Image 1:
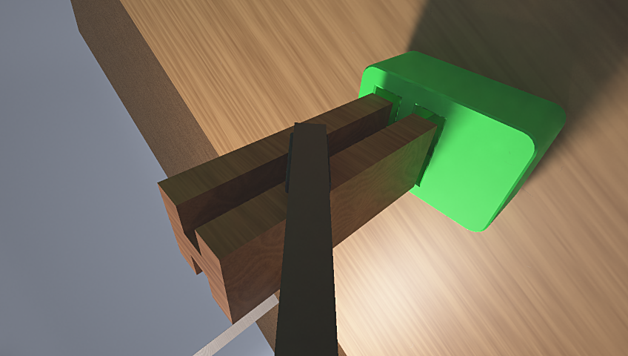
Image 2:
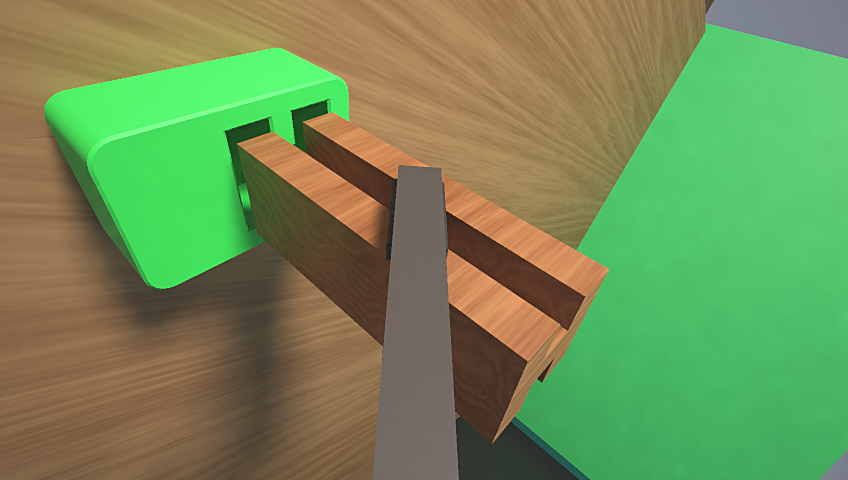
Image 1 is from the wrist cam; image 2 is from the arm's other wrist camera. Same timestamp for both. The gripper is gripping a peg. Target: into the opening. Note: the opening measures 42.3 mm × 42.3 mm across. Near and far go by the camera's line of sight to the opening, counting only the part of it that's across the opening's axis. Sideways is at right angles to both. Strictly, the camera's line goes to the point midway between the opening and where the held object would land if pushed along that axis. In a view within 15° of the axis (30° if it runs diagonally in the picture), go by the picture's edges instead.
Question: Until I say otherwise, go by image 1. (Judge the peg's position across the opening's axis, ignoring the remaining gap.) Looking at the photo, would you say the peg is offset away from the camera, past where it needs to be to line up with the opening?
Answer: No
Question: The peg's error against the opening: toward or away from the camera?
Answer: Toward
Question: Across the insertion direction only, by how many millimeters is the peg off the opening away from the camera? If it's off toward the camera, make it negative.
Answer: -0.9 mm
